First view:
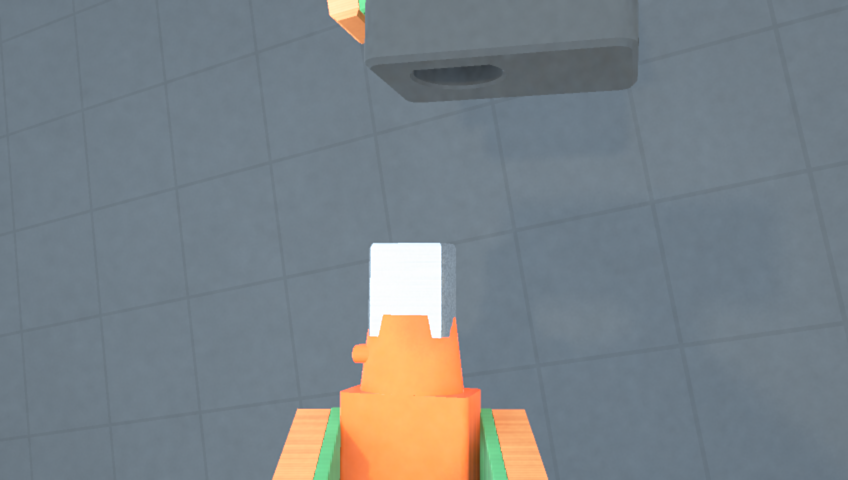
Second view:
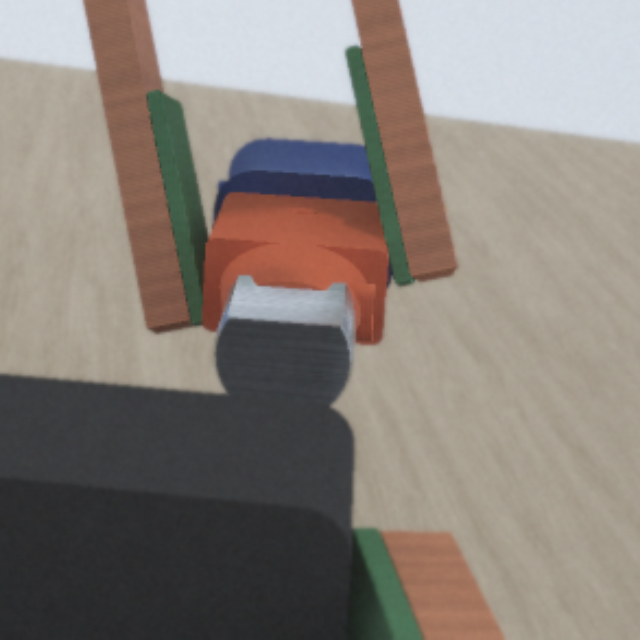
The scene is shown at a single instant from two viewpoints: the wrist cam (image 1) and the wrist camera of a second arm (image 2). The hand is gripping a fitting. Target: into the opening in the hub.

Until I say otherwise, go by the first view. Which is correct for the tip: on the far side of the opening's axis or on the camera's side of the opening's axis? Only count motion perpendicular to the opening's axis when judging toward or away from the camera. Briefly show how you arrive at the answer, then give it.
The first view: tip at (412, 244), opening at (458, 76)
The second view: tip at (282, 358), opening at (181, 503)
Let g be the gap along the axis, d the offset away from the first view's camera, and s the offset to the right in the first view
s ≈ -6.3 mm
In the first view it looks 23.1 mm out along the axis: 0.96 g + 0.28 d + 0.01 s = 23.1
In the second view it looks 14.1 mm out along the axis: 0.42 g - 0.81 d - 0.41 s = 14.1
Solving: g = 24.6 mm, d = -1.5 mm
=> Camera's side

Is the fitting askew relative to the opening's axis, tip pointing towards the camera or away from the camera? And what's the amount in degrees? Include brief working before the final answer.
Tip at (412, 244)
30 mm back along its center line: (411, 462)
If it were straight, that would be at (411, 462)
The difference has a component of 0.0 px away from the camera
At about 1.71 px/mm, that's 0.0 / 1.71 = 0.0 mm
Its tail end leans asin(0.0 / 30) = 0° that way
=> 0°

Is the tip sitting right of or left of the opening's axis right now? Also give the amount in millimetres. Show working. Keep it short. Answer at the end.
Tip at (412, 244), opening at (458, 76)
Gap along the axis ≈ 24.5 mm
Pushed straight in, it lands at (414, 73)
Its miss has a component of 43.6 px left
Scale that way ≈ 6.96 px/mm
Offset = 43.6 / 6.96 = 6.3 mm
=> Left, 6.3 mm

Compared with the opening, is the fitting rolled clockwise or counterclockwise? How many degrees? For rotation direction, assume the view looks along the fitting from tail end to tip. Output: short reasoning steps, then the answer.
Across its tip, its midline runs from (374, 245) to (452, 244)
Matched to the opening, that would run from (374, 245) to (452, 244)
So it's rolled about 0°
=> 0°

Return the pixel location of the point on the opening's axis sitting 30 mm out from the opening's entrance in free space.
(457, 284)

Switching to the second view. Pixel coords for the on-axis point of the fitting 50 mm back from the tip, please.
(306, 218)

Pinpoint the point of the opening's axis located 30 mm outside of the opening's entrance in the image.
(220, 365)

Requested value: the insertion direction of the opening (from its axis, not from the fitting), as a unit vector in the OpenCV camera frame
[-0.14, 0.17, -0.97]

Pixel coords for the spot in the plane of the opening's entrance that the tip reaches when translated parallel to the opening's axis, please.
(262, 471)
